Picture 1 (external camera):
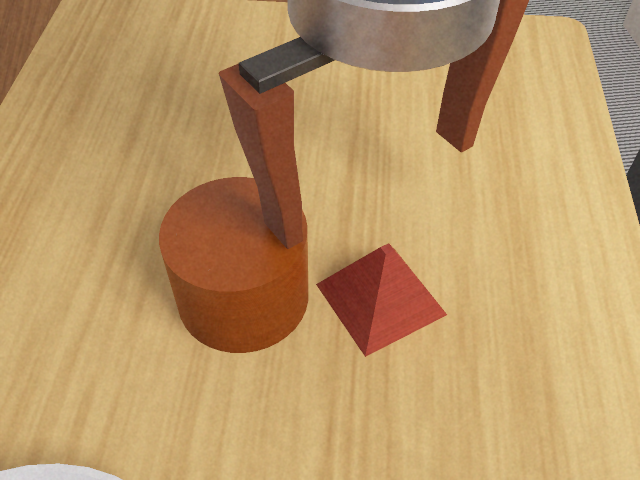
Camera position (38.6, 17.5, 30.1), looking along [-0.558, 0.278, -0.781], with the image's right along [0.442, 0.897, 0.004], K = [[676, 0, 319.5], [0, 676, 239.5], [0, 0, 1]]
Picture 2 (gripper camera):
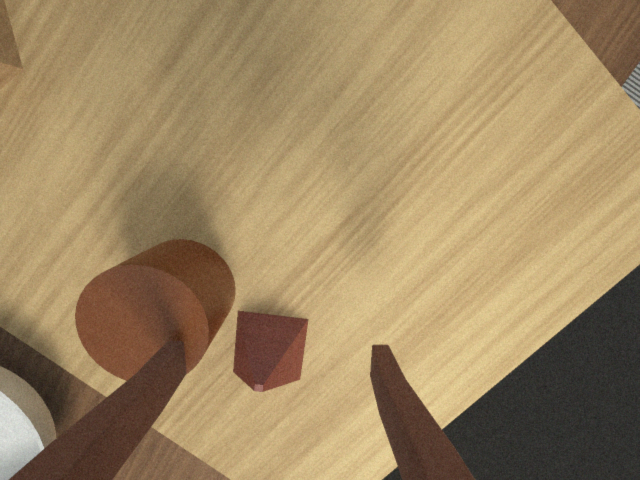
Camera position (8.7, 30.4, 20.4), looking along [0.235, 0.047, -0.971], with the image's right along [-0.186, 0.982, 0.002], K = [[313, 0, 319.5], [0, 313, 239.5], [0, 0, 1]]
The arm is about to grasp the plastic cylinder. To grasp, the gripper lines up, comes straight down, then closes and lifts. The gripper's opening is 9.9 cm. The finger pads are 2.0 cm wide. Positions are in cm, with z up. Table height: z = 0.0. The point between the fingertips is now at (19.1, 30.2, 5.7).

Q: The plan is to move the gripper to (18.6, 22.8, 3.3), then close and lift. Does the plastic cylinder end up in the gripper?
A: Yes

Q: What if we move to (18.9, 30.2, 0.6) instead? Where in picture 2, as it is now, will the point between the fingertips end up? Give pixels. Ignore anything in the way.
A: (288, 312)
